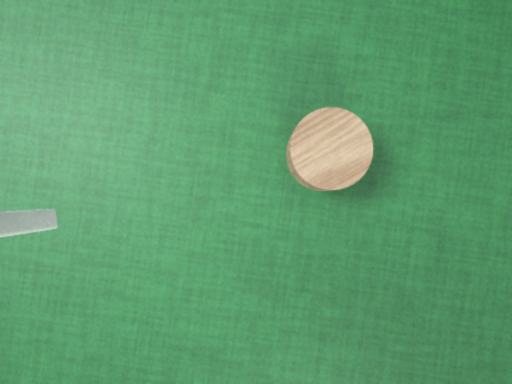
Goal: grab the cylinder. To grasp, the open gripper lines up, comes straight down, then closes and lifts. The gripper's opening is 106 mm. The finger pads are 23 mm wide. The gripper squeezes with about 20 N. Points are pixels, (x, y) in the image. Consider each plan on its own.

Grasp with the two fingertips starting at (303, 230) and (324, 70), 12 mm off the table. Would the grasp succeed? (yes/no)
yes

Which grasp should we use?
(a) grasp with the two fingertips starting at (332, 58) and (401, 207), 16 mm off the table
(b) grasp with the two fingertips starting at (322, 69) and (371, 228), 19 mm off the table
(b)

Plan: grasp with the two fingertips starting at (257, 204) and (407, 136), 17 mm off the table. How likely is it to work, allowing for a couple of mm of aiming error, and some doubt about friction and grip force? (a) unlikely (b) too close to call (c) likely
c

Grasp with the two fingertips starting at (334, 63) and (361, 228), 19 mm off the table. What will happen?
It's held firmly, and lifts cleanly.

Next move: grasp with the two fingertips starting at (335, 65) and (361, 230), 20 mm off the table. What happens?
It's held firmly, and lifts cleanly.

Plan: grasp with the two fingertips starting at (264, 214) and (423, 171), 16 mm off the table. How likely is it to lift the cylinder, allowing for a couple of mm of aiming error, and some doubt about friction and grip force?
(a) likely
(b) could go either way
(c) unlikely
c
